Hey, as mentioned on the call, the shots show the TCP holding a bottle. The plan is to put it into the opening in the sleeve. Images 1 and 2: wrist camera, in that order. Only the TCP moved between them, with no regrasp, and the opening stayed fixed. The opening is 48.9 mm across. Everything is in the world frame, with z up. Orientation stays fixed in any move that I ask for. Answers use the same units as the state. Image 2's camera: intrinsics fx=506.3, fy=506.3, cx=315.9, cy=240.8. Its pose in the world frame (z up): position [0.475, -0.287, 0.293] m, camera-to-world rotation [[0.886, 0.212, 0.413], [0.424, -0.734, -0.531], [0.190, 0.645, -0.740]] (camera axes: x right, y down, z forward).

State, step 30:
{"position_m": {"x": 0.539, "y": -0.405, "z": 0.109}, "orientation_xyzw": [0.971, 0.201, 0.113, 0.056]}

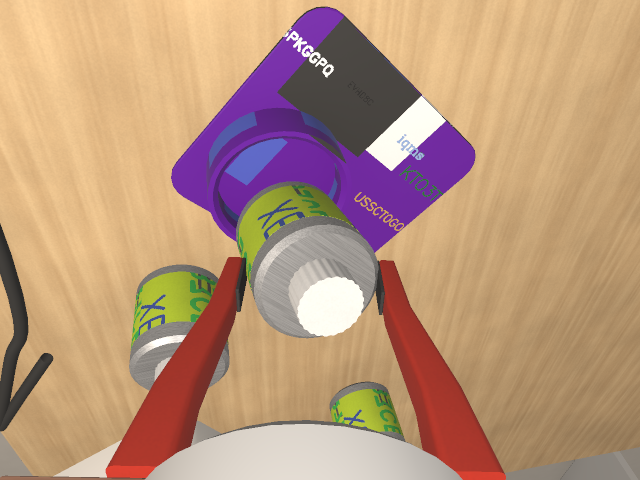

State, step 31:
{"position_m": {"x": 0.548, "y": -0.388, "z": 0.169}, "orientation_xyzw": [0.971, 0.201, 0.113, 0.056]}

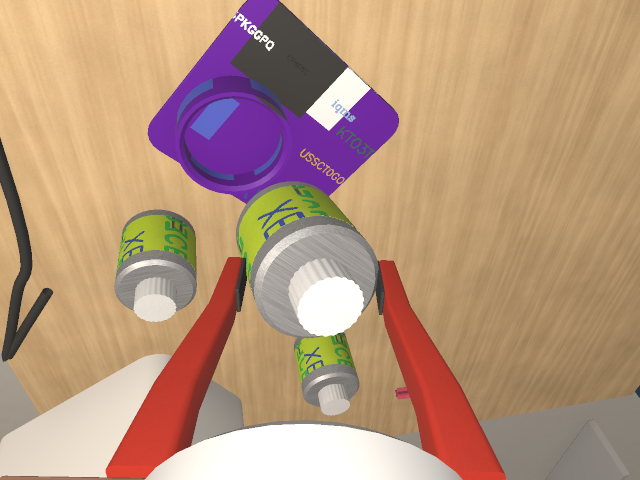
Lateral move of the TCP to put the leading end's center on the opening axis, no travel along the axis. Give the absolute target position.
{"x": 0.533, "y": -0.395, "z": 0.169}
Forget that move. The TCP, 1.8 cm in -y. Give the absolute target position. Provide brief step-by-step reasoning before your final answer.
Now at {"x": 0.548, "y": -0.388, "z": 0.169}
Move by {"x": 0.000, "y": -0.018, "z": 0.000}
x: 0.548 + 0.000 = 0.548
y: -0.388 - 0.018 = -0.406
z: 0.169 + 0.000 = 0.169
=> {"x": 0.548, "y": -0.406, "z": 0.169}
